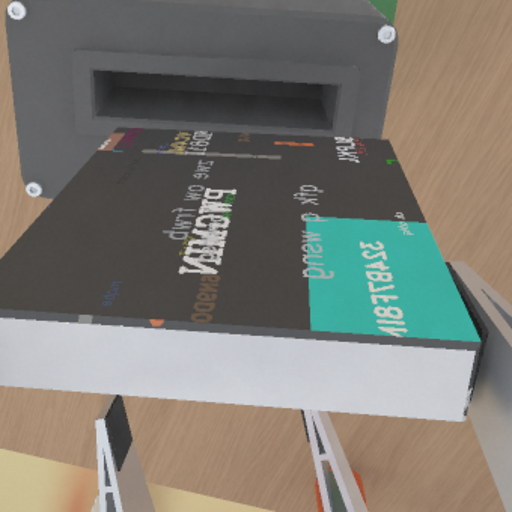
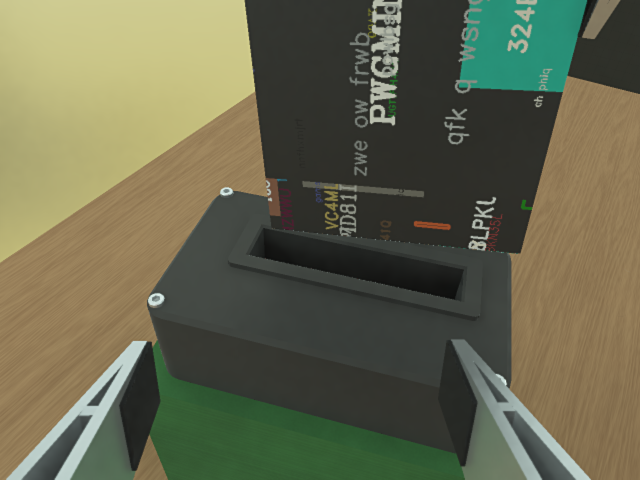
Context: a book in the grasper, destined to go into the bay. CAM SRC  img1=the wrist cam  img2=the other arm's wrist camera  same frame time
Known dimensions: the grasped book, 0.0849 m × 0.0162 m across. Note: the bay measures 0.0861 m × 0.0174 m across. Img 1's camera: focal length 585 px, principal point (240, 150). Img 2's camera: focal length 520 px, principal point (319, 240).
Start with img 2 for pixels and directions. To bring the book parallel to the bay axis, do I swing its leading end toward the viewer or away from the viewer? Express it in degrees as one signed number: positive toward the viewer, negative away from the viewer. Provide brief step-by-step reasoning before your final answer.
If it were straight, the book would be seen about 49° from end-on
It's seen about 53° from end-on
Its back end leans 53 - 49 = 4° away from the viewer, so its leading end points toward the viewer
Answer: -4

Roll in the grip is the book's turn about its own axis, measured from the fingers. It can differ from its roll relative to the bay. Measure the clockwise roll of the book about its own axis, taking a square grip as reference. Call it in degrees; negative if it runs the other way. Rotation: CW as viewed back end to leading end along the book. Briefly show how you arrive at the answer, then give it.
Across its leading end, its midline runs from (279, 217) to (516, 240)
Square in the fingers, that would run from (279, 217) to (516, 240)
So it's rolled about 0°
Answer: 0

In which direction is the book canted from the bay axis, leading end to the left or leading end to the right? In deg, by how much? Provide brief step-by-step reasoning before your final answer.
Leading end at (392, 228)
50 mm back along its center line: (401, 93)
If it were straight, that would be at (414, 100)
The difference has a component of 14.2 px to the left
At about 3.45 px/mm, that's 14.2 / 3.45 = 4.1 mm
Its back end leans asin(4.1 / 50) = 5° that way, so its leading end points to the right
Answer: right, 5°

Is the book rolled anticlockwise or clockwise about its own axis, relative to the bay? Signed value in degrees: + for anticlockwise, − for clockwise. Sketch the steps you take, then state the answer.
Across its leading end, its midline runs from (279, 217) to (516, 240)
Matched to the bay, that would run from (280, 214) to (516, 244)
So it's rolled about 3° anticlockwise
Answer: 3

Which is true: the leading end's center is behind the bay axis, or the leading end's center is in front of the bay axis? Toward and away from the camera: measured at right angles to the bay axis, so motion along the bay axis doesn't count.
in front
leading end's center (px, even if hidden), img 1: (250, 156)
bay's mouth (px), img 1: (215, 101)
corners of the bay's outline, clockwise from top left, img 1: (92, 70), (338, 86), (332, 131), (94, 117)
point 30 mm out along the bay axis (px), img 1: (211, 135)
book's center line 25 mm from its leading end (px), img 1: (244, 188)
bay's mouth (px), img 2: (356, 260)
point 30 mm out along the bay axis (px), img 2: (362, 203)
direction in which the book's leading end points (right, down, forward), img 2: [0.04, 0.78, 0.62]
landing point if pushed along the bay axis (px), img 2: (383, 280)
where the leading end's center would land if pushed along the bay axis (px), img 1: (249, 123)
